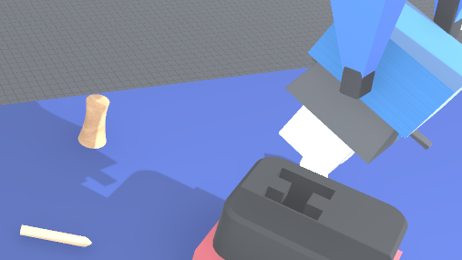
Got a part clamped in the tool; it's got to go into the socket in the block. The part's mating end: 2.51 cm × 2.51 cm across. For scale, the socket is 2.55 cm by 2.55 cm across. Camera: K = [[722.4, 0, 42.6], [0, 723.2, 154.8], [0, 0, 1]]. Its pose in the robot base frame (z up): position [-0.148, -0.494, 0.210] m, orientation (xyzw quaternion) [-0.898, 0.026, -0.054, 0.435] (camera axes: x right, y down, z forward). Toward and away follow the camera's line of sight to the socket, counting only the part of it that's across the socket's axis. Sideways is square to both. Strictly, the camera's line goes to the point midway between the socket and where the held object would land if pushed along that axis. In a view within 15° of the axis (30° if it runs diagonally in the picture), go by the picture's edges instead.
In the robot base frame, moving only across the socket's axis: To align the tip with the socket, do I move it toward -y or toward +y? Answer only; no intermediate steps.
+y
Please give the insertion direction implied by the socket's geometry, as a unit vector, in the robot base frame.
[0.00, 0.00, -1.00]
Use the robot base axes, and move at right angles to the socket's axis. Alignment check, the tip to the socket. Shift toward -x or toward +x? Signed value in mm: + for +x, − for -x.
+6.1
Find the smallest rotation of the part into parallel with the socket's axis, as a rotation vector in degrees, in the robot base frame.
[-8, -19, 0]
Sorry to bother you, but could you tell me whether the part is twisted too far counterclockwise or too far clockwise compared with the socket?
Clockwise
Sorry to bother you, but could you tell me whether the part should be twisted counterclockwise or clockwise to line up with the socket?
Counterclockwise
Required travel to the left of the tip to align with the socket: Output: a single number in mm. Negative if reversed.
-1.4
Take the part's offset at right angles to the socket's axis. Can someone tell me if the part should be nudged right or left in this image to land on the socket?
It should be nudged right.
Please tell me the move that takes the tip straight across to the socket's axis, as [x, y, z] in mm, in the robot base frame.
[6.1, 6.7, 0.0]
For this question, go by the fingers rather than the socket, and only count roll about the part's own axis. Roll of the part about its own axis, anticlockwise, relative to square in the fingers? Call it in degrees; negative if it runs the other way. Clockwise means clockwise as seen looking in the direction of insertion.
+4
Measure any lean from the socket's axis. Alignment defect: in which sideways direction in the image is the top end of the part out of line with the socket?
Right
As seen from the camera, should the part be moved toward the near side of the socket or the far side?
far
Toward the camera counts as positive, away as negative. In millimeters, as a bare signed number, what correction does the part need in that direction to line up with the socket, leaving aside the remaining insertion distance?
-8.9
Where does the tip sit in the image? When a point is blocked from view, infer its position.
(313, 146)
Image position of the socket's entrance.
(298, 192)
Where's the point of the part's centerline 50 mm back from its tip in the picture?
(399, 57)
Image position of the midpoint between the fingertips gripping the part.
(401, 63)
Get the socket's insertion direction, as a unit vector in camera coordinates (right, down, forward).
[-0.08, 0.78, 0.62]
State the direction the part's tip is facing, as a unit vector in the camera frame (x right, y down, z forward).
[-0.40, 0.65, 0.64]
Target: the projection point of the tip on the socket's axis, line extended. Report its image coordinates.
(320, 137)
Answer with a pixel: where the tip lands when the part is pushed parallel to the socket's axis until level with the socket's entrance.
(291, 203)
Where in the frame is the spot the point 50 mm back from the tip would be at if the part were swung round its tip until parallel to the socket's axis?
(354, 40)
